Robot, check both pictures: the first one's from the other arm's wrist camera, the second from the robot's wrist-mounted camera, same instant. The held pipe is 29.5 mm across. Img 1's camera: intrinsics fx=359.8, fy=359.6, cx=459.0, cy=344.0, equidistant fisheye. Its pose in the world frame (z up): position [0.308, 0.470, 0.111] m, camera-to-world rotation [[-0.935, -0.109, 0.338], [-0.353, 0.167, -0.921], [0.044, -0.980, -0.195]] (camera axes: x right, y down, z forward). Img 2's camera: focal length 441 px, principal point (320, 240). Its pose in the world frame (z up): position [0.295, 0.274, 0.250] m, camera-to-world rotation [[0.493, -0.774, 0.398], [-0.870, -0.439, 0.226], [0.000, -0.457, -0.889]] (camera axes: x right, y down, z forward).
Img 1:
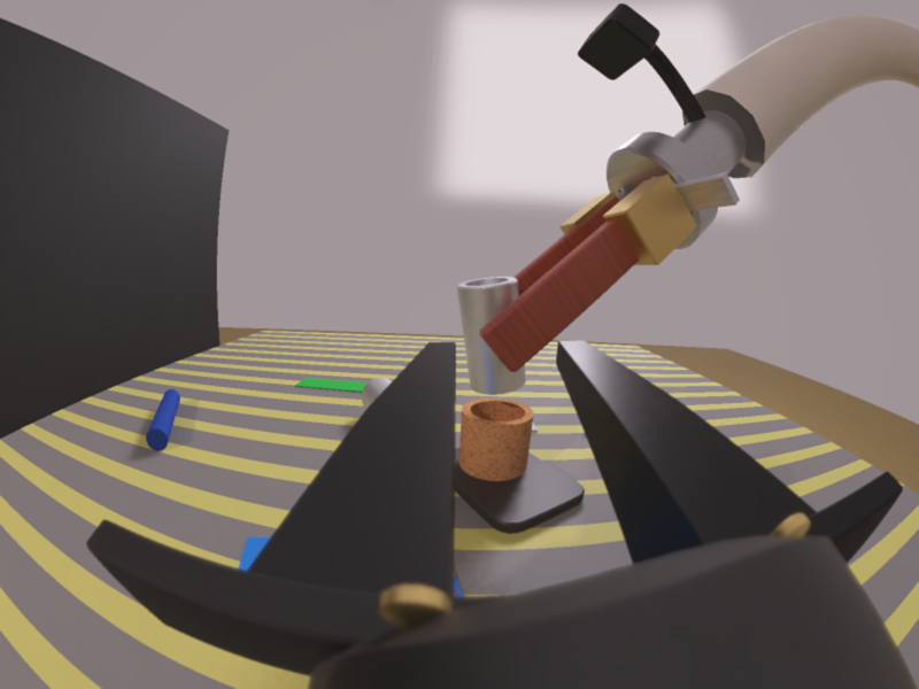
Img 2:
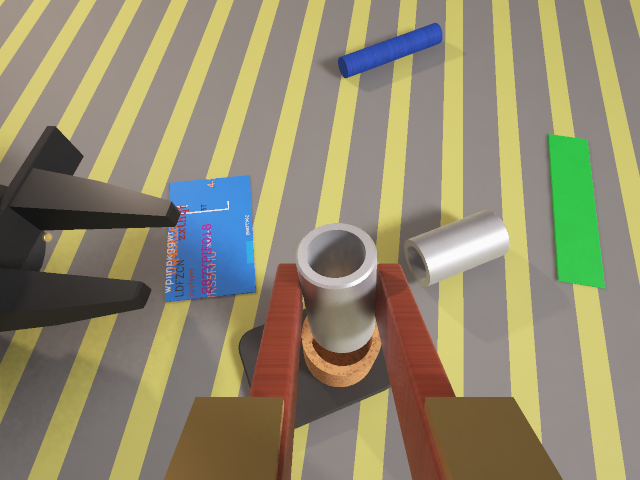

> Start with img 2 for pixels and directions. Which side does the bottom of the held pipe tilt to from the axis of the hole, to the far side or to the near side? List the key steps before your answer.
Bottom at (342, 322)
50 mm back along its center line: (336, 257)
If it were straight, that would be at (348, 280)
The difference has a component of 22.2 px to the far side
At about 2.57 px/mm, that's 22.2 / 2.57 = 8.6 mm
Its top leans asin(8.6 / 50) = 10° that way, so its bottom points to the near side
Final answer: Near side
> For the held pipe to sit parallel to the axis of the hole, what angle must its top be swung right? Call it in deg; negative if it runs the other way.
7
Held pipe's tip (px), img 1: (498, 382)
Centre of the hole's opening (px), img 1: (497, 410)
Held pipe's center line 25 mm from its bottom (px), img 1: (493, 336)
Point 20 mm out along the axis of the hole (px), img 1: (500, 374)
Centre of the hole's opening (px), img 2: (341, 334)
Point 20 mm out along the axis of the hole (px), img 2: (343, 322)
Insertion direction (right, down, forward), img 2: [0.00, 0.46, 0.89]
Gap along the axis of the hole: 16.2 mm
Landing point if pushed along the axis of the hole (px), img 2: (340, 332)
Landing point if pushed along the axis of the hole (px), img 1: (495, 410)
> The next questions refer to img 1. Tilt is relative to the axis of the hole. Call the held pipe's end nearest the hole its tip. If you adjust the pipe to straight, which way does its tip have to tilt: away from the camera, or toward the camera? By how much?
Toward the camera, 8 degrees
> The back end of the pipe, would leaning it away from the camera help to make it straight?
Yes
